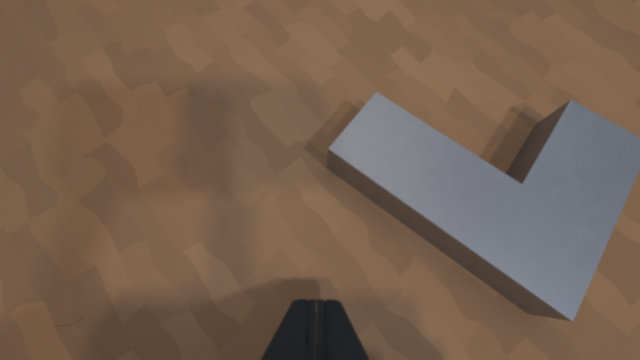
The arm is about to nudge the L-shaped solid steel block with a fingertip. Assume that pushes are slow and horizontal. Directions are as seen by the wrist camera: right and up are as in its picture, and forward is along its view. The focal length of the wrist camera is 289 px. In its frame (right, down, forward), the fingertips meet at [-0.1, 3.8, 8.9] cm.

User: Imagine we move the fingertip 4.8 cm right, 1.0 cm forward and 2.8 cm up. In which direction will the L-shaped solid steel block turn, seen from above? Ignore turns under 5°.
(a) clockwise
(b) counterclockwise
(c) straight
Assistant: c

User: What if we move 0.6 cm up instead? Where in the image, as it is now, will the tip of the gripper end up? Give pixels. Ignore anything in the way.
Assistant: [316, 284]

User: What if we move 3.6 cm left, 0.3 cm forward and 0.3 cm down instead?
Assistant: [201, 309]

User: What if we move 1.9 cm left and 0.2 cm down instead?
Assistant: [253, 310]
